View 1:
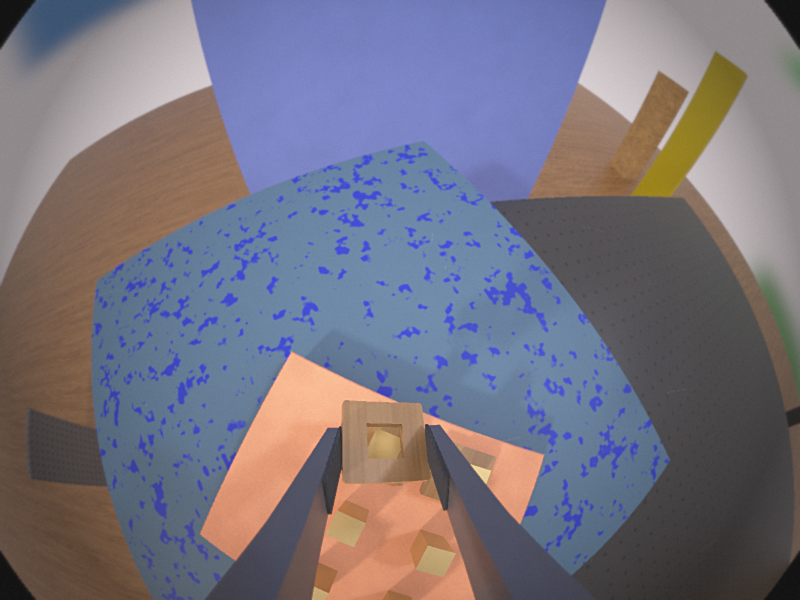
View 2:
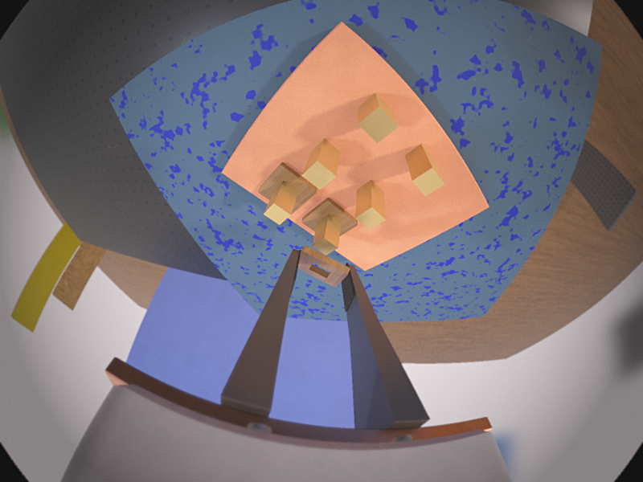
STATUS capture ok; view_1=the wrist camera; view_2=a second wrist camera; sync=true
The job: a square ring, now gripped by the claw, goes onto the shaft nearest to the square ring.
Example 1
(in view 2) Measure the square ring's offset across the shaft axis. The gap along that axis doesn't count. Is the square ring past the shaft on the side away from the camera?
Yes
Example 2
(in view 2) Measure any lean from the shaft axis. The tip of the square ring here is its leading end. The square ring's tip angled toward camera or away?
toward
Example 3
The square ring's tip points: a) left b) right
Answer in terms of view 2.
b
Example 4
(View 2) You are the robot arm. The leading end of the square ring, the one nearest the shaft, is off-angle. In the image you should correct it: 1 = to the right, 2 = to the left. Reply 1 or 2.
2
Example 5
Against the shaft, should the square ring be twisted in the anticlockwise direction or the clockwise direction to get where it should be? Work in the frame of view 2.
clockwise
